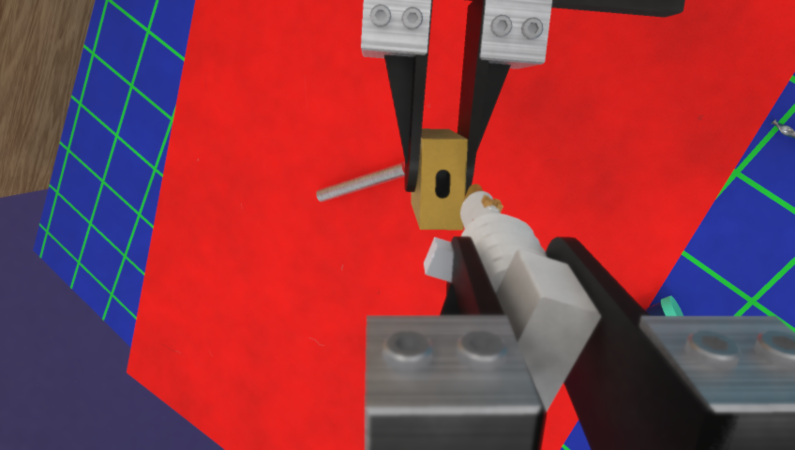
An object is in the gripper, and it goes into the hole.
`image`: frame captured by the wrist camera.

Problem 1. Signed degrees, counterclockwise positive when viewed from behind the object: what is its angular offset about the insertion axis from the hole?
-18
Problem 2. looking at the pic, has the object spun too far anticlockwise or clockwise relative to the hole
clockwise
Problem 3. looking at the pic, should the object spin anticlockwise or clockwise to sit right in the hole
anticlockwise
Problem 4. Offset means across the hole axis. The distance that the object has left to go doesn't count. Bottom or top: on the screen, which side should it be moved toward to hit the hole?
top
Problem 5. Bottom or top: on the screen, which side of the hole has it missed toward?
bottom
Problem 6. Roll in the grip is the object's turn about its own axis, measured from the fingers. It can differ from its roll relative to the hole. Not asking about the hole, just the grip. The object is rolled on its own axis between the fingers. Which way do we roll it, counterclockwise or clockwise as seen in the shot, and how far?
Counterclockwise, 18°
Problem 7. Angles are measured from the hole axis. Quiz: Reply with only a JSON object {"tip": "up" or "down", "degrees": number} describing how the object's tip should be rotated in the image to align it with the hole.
{"tip": "down", "degrees": 10}
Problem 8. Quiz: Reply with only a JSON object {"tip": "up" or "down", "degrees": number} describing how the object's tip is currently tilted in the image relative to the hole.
{"tip": "up", "degrees": 10}
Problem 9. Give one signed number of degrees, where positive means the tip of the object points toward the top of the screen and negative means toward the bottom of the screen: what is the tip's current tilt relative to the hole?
10
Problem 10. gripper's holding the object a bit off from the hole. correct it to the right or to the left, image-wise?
to the left
